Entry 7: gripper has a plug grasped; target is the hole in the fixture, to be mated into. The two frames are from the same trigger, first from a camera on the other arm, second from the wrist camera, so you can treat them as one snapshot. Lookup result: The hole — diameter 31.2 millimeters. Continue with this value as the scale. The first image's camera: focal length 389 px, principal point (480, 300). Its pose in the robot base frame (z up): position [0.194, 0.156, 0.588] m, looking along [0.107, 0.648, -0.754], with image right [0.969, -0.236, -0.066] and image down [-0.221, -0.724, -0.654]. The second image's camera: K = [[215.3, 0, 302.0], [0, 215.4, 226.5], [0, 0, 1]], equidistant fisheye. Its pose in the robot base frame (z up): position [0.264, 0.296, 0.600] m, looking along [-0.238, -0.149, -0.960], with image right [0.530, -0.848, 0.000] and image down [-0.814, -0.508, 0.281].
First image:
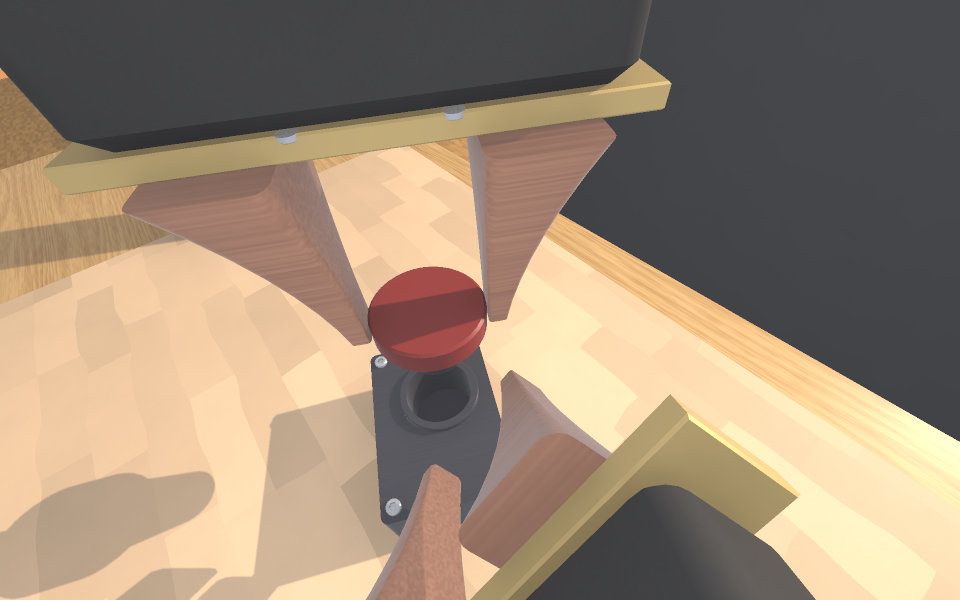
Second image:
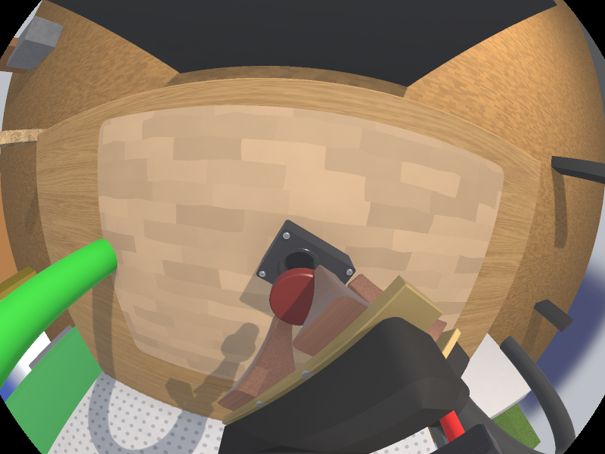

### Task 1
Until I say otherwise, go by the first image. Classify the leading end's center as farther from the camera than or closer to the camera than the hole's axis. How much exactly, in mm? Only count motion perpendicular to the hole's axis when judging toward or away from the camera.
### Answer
0.2 mm farther
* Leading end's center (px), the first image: (435, 350)
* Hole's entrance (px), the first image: (438, 390)
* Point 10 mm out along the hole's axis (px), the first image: (435, 380)
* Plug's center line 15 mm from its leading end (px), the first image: (431, 328)
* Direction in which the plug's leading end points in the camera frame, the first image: [0.03, 0.66, 0.75]
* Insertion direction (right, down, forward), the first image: [0.07, 0.65, 0.75]
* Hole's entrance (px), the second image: (299, 267)
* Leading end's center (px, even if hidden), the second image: (300, 282)
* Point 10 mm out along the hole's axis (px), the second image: (299, 272)
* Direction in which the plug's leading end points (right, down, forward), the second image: [-0.02, -0.25, 0.97]
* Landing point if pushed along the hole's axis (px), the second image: (301, 264)
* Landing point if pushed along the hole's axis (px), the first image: (446, 387)
